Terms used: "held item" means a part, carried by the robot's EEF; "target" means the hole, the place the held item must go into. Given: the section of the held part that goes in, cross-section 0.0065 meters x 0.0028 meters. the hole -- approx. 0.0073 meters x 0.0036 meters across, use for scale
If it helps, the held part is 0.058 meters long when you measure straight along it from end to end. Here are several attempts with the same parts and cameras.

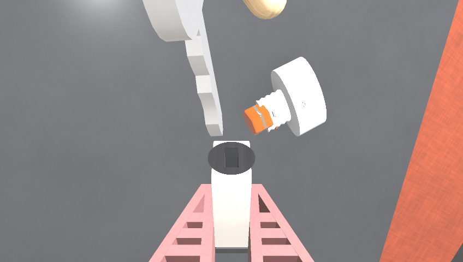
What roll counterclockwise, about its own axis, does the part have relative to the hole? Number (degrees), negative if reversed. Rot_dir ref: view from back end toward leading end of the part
-3
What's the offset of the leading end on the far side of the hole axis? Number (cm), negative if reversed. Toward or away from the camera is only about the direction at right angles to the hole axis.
-0.39
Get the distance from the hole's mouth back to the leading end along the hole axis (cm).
1.17 cm

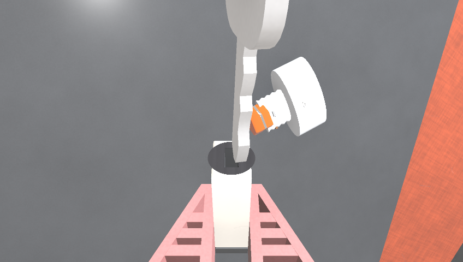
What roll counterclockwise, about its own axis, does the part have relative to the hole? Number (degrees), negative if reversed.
13
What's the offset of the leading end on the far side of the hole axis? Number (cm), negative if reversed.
-0.35
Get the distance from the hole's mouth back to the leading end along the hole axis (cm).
0.27 cm

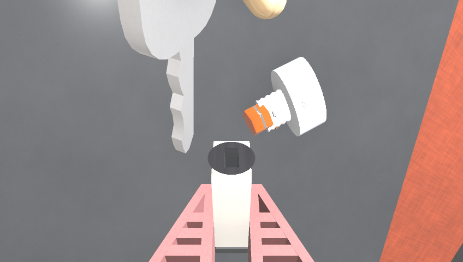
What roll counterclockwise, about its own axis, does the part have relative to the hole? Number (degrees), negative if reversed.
-23
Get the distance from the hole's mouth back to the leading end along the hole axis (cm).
0.33 cm

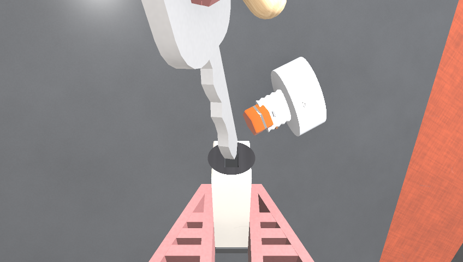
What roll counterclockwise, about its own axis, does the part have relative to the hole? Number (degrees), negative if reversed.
-18
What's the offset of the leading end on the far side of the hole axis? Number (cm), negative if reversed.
0.00
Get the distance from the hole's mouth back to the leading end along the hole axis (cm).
0.04 cm

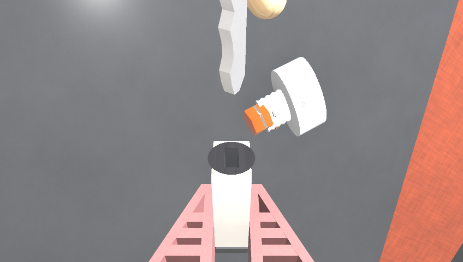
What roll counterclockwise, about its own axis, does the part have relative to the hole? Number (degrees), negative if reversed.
-33
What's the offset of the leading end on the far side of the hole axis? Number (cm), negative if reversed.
-0.01
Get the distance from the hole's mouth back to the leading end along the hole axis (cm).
2.06 cm

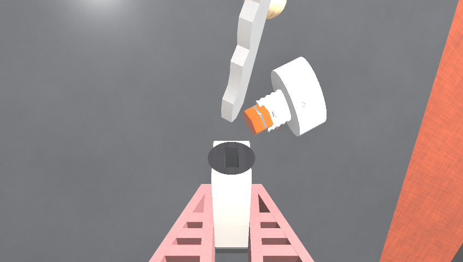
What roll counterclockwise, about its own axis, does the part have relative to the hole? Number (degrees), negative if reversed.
-29
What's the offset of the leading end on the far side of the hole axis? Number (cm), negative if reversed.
-0.24
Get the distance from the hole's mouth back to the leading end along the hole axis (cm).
1.49 cm

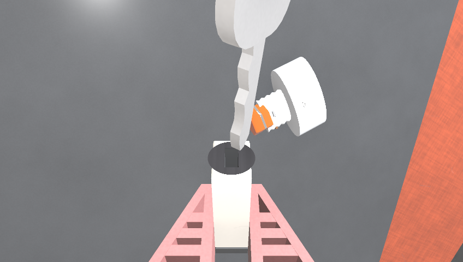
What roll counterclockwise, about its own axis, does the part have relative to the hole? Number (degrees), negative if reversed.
-30
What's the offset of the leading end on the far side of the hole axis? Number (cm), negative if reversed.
0.32
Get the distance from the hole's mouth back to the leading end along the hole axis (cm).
0.09 cm

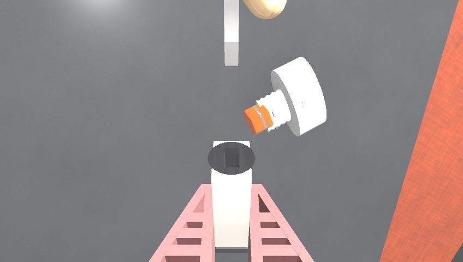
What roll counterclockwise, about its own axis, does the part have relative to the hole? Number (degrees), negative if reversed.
0
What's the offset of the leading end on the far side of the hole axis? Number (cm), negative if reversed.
0.00
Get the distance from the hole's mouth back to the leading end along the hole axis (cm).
2.74 cm
